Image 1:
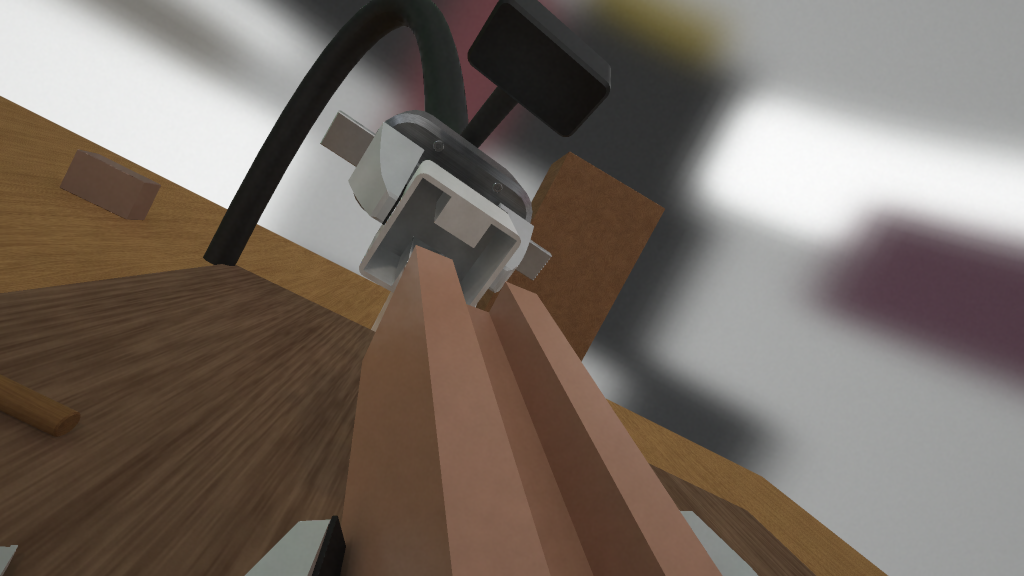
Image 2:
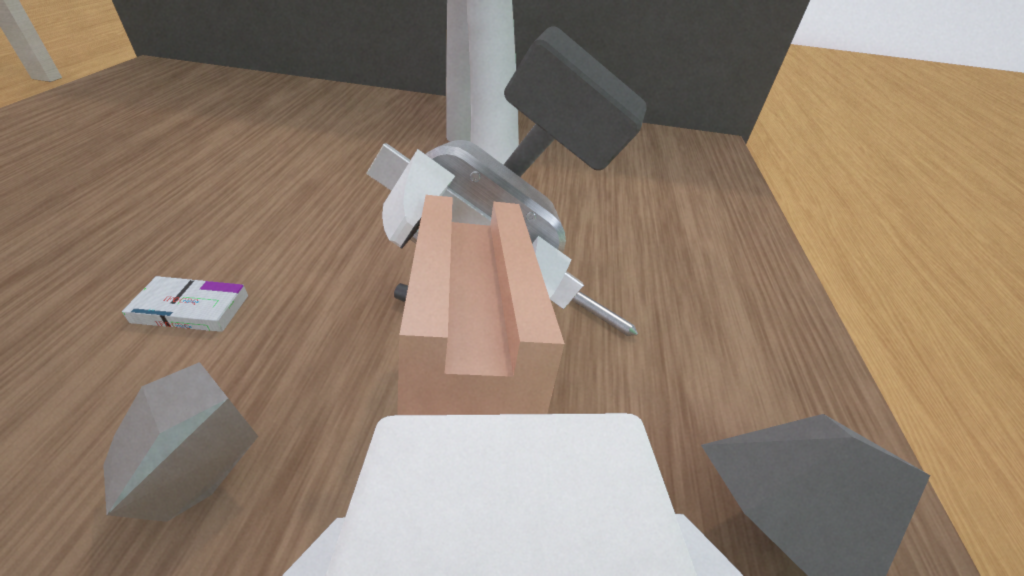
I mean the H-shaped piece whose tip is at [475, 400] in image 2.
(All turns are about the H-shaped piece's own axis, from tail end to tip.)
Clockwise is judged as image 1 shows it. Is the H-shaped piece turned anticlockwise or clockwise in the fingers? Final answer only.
Clockwise

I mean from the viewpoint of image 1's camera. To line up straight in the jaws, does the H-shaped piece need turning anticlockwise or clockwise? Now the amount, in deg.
28 degrees anticlockwise

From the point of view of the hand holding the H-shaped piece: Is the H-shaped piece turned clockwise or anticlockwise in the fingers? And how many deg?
28 degrees clockwise
